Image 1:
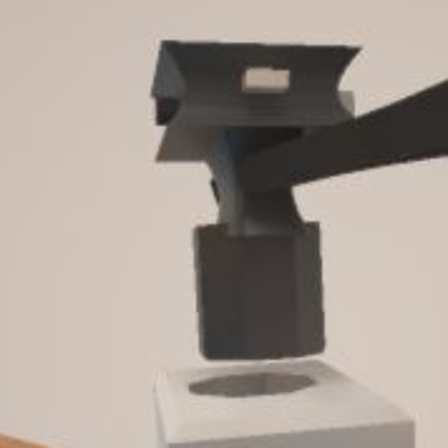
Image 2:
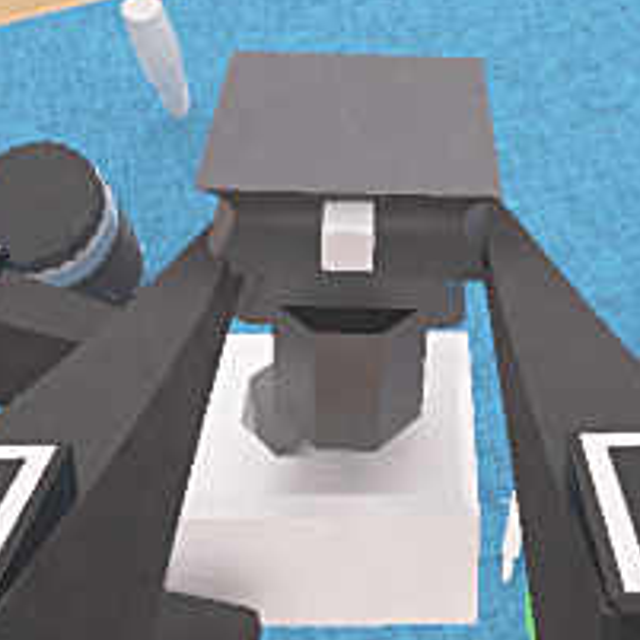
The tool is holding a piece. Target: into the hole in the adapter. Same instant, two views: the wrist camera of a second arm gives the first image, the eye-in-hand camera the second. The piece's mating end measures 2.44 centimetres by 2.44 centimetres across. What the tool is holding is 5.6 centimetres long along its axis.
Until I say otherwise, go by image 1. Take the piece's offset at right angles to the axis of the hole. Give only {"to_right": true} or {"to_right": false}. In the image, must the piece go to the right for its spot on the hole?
{"to_right": false}

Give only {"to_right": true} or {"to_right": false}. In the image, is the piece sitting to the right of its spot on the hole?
{"to_right": true}

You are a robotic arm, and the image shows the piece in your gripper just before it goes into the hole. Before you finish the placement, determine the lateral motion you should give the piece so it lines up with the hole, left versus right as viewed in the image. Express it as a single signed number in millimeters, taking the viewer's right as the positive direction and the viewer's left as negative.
-2.3 mm

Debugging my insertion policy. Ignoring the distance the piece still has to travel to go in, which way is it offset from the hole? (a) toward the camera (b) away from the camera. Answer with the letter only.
b

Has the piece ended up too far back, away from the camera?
Yes

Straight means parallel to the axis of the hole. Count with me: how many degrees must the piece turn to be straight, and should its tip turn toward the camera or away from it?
3 degrees, away from the camera.
